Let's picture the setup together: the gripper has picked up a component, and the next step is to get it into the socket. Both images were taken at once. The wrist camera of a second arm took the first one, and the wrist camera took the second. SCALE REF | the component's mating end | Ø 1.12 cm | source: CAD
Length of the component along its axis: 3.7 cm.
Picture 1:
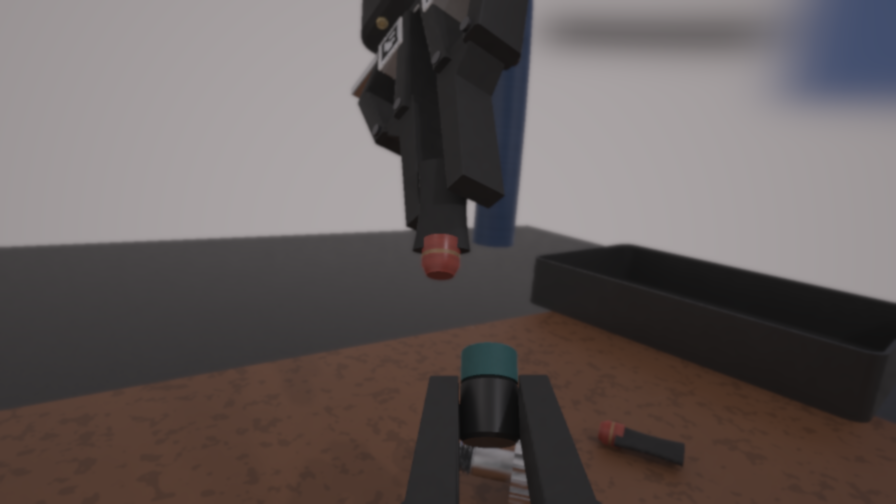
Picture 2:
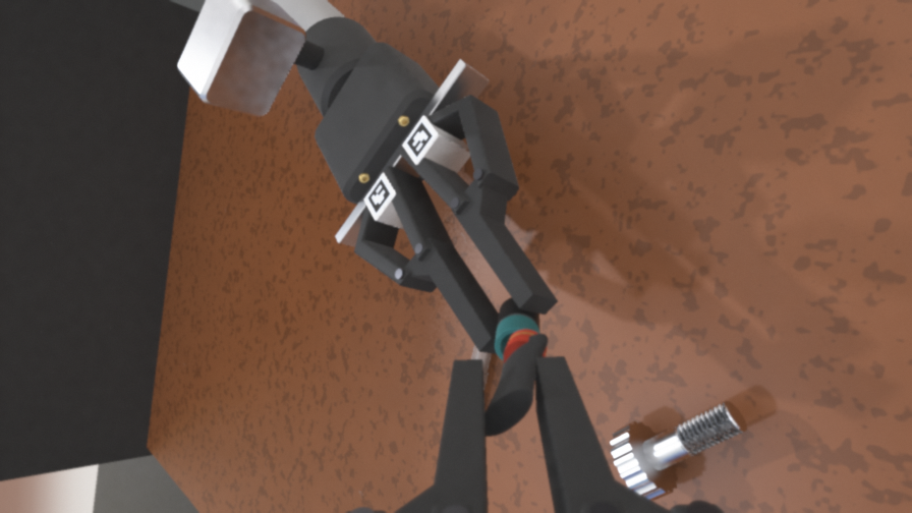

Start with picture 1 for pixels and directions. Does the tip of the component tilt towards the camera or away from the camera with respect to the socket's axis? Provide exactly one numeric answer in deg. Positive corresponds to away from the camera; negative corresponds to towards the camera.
10
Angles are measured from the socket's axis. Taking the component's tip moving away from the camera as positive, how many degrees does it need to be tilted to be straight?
-10°
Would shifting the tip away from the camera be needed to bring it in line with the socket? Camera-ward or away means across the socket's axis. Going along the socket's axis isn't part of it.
yes
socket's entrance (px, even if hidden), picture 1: (489, 352)
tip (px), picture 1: (440, 275)
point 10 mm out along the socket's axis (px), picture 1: (489, 319)
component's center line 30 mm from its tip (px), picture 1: (444, 184)
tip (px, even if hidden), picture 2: (529, 342)
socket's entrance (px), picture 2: (517, 347)
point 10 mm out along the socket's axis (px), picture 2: (516, 364)
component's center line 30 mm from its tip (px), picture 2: (511, 396)
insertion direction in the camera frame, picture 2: [0.14, -0.39, 0.91]
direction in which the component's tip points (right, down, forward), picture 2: [0.27, -0.29, 0.92]
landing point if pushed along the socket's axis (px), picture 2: (529, 308)
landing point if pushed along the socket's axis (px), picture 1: (436, 342)
